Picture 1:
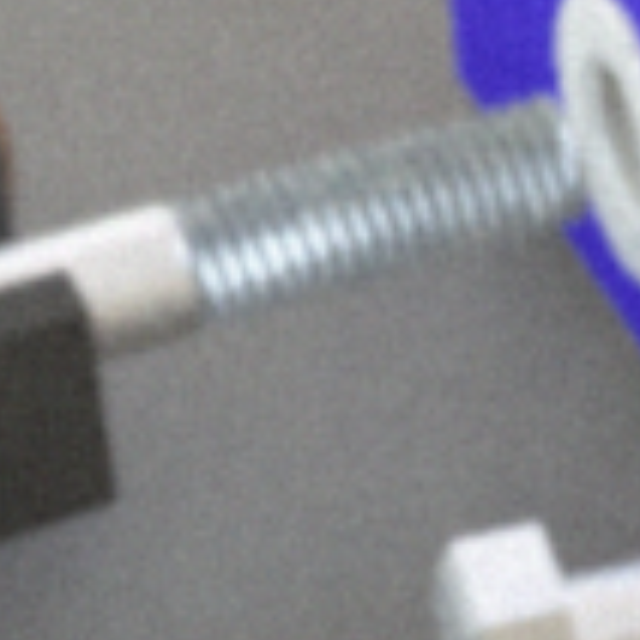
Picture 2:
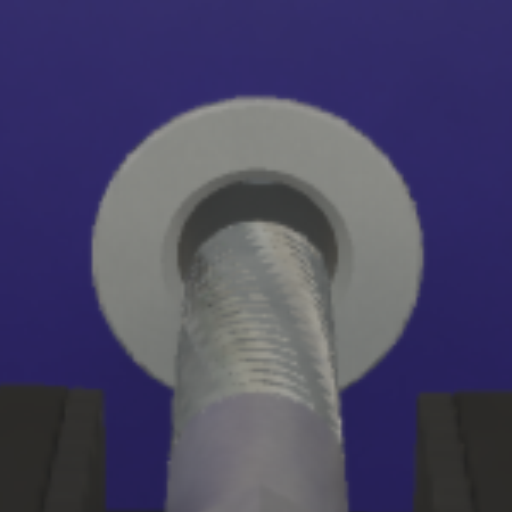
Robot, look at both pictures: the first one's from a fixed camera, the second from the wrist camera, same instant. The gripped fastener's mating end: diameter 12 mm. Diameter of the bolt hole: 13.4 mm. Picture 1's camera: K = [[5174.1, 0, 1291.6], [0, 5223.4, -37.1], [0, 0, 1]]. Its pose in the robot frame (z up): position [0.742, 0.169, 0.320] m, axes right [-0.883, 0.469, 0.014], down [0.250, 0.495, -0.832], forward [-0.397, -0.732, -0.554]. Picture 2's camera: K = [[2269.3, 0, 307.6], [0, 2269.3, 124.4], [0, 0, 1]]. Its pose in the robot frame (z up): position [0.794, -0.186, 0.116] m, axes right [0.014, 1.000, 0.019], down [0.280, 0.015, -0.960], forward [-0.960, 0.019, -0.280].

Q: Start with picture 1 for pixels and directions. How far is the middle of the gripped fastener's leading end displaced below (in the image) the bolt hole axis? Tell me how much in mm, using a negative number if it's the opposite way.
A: 0

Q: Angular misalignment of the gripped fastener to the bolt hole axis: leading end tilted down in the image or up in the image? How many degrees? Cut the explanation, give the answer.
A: 0 degrees
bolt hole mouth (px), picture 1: [614, 138]
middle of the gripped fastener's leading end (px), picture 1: [564, 157]
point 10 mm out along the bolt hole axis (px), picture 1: [507, 168]
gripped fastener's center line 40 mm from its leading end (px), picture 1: [124, 285]
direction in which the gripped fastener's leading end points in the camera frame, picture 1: [0.88, -0.25, 0.40]
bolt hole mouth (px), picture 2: [257, 261]
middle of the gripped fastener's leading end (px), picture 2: [256, 286]
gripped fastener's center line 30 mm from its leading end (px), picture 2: [256, 439]
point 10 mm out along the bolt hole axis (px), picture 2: [256, 303]
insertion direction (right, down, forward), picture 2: [-0.01, -0.28, 0.96]
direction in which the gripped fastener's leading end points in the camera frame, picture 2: [-0.02, -0.28, 0.96]
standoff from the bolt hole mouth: 5 mm
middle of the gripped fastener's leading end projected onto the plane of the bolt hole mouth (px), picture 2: [257, 267]
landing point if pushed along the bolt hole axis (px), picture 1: [614, 143]

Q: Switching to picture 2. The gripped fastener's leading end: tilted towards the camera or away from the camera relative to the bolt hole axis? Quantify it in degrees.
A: 0 degrees
